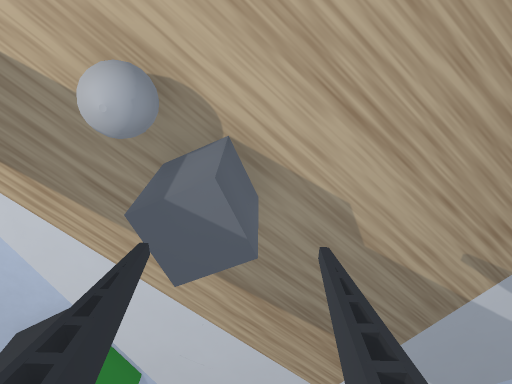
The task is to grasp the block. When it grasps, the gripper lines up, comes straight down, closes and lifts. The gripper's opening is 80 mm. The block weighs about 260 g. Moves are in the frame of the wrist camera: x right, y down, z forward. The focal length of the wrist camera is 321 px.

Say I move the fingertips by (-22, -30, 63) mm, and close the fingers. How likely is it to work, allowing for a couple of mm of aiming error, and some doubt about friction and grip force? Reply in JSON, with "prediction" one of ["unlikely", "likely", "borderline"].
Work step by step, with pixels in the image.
Open fingertips: (147, 187) and (267, 190)
Their height above the table: 50 mm
Way in: a finger hits the block at (124, 214).
Answer: {"prediction": "unlikely"}
